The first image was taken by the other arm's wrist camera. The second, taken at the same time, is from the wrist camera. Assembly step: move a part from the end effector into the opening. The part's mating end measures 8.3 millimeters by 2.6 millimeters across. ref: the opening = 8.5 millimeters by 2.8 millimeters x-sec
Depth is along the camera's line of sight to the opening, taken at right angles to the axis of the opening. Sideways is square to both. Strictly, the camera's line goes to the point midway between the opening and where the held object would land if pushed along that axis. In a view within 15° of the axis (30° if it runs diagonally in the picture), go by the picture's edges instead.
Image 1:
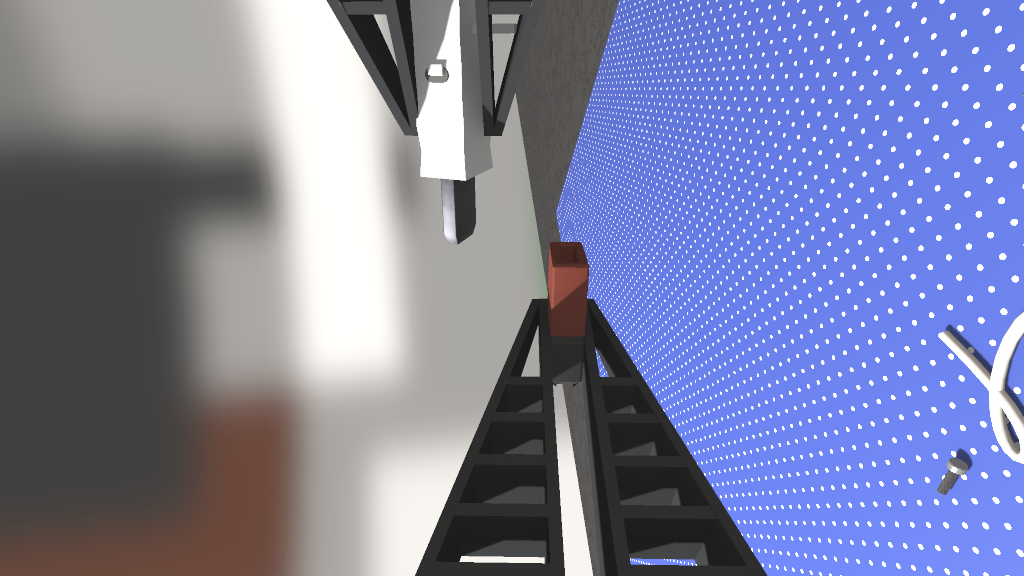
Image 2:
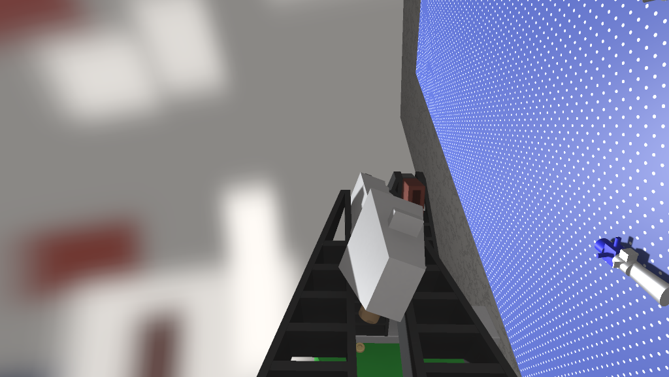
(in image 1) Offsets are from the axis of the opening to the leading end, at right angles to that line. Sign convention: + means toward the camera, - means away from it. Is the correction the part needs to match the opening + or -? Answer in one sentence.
The correction is +.
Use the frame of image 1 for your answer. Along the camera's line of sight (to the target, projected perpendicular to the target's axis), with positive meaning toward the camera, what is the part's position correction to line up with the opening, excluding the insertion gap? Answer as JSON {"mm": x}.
{"mm": 7}
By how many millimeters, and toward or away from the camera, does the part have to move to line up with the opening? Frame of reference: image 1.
7 mm toward the camera.
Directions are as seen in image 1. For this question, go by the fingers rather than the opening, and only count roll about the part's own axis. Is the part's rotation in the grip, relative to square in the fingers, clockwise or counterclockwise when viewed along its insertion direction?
Clockwise
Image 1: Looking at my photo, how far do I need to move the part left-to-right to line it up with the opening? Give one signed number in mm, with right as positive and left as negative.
+19 mm
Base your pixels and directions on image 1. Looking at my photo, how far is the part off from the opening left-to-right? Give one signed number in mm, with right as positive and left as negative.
-19 mm
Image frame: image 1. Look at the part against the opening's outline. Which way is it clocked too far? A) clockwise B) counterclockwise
A
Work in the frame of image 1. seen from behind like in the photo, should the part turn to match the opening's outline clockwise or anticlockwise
anticlockwise
